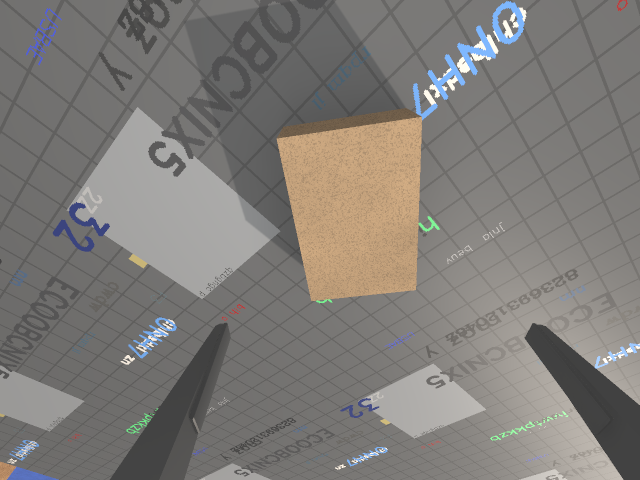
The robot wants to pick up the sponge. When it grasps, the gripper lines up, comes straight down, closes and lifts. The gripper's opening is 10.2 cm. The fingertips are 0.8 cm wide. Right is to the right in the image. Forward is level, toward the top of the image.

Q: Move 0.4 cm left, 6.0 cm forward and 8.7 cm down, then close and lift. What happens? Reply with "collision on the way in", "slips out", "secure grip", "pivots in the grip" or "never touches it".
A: slips out

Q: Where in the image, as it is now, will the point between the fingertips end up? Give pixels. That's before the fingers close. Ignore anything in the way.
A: (353, 105)
